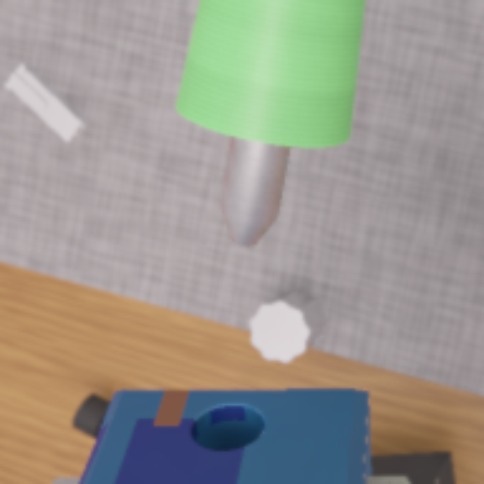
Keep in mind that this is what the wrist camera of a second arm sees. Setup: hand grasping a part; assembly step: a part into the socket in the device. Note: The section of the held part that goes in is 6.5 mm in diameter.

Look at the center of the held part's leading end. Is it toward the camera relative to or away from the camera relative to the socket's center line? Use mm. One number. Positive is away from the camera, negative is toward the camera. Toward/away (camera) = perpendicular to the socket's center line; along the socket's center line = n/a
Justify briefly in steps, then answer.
Tip at (244, 241), socket at (227, 426)
Gap along the axis ≈ 11.8 mm
Pushed straight in, it lands at (251, 329)
Its miss has a component of 93.2 px away from the camera
Scale that way ≈ 5.37 px/mm
Offset = 93.2 / 5.37 = 17.4 mm
So: +17.4

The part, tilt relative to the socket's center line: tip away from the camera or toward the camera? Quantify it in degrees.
Toward, 8°

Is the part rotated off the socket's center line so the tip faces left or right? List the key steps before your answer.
Tip at (244, 241)
20 mm back along its center line: (273, 67)
If it were straight, that would be at (230, 73)
The difference has a component of 44.2 px right
At about 9.69 px/mm, that's 44.2 / 9.69 = 4.6 mm
Its rear end leans asin(4.6 / 20) = 13° that way, so its tip points left
So: Left
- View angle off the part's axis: 70°
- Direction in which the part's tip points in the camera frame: [-0.22, 0.93, 0.29]
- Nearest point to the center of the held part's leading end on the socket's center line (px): (218, 331)
